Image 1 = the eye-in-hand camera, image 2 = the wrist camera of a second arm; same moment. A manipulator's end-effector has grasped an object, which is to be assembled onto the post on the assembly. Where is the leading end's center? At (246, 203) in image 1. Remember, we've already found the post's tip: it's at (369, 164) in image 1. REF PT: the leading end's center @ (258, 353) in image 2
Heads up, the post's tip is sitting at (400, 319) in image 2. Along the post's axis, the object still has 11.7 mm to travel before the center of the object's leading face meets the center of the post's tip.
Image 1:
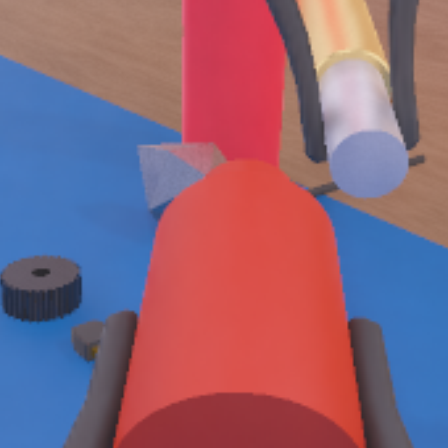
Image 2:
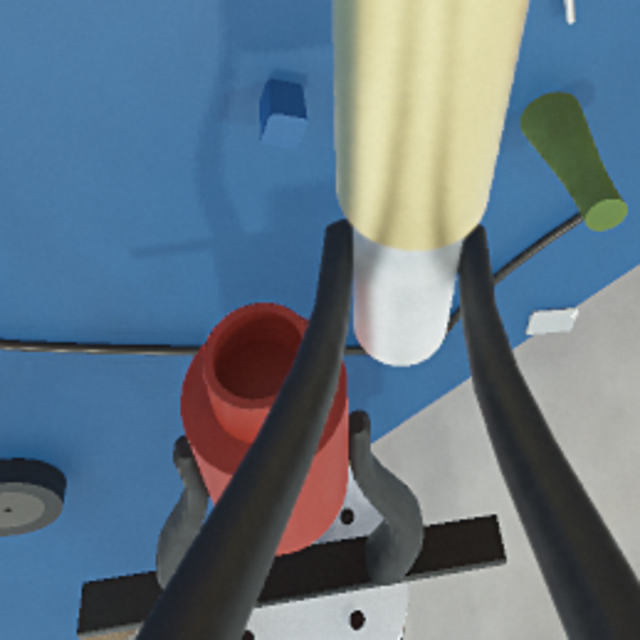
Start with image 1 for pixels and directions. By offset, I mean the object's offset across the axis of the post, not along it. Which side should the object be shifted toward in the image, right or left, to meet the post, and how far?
Right, 25 mm
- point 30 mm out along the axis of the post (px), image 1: (389, 250)
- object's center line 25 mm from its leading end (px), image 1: (244, 283)
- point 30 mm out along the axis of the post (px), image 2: (393, 392)
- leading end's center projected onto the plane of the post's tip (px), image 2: (252, 322)
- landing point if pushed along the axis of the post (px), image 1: (247, 173)
